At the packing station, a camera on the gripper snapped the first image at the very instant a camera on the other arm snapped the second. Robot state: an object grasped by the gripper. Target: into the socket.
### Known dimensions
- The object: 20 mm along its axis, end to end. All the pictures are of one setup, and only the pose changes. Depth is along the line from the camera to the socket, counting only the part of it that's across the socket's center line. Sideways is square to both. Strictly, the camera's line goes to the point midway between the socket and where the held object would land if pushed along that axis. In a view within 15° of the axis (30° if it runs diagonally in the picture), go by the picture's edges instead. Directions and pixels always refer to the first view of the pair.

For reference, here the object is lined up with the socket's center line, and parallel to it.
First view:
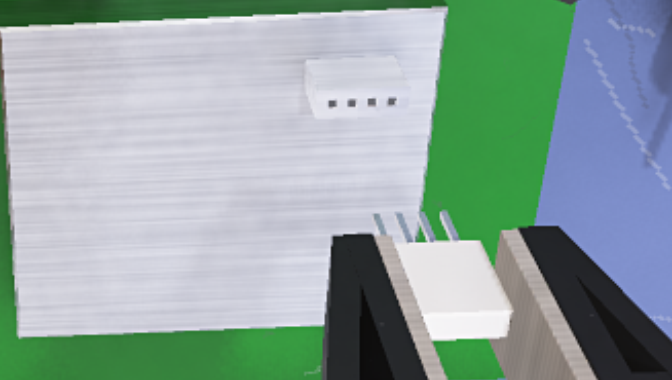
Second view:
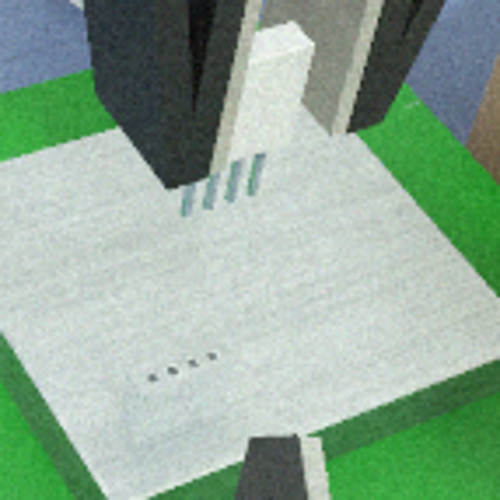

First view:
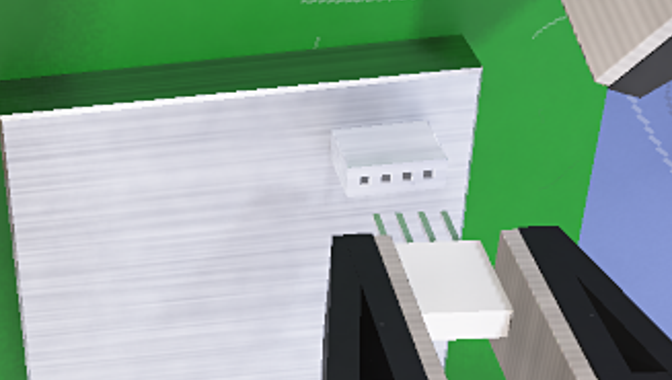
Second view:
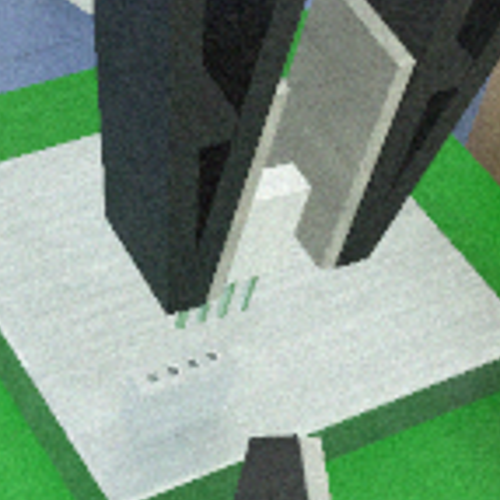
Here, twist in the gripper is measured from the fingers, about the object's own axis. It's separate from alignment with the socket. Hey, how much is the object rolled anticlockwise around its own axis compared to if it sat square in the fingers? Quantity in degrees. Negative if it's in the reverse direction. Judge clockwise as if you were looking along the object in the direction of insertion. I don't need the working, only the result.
0
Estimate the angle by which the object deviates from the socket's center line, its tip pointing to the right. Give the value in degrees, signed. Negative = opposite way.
2
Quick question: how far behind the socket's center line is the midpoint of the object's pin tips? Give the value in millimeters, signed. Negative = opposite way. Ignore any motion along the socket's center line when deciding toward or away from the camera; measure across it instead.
-2
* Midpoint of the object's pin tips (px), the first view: x=409, y=215

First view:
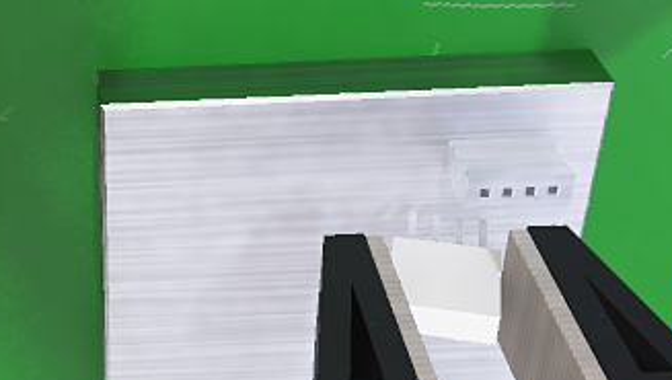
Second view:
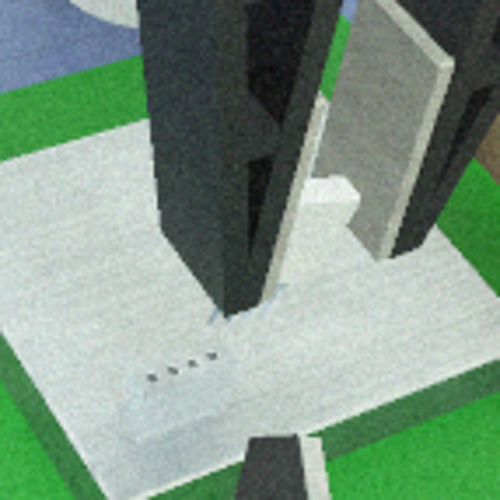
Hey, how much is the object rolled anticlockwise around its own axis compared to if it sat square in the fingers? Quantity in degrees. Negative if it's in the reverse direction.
0
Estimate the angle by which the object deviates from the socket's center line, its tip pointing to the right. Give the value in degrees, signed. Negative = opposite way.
14
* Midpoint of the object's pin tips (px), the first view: x=448, y=218
